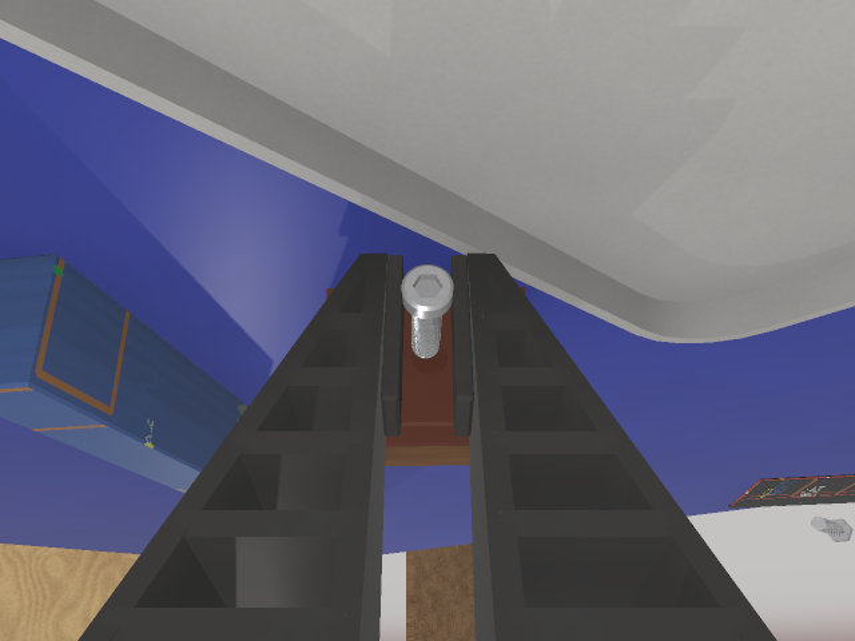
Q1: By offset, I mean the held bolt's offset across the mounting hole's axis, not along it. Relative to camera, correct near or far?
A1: Near
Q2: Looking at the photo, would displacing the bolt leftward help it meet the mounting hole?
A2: No
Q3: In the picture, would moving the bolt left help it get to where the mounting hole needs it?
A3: No
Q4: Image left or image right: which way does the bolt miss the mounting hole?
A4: Image left
